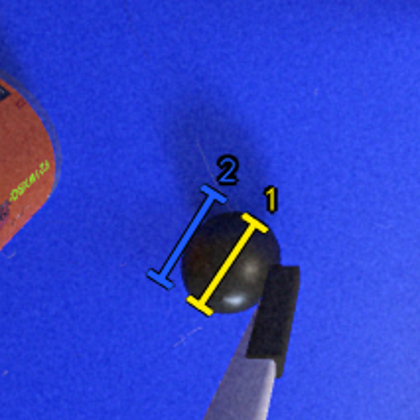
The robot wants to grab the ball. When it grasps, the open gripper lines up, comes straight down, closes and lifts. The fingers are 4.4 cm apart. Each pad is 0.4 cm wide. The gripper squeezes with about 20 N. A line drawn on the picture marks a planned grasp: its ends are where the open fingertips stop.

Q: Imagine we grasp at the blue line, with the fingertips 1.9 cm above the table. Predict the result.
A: It slips out as the fingers close.
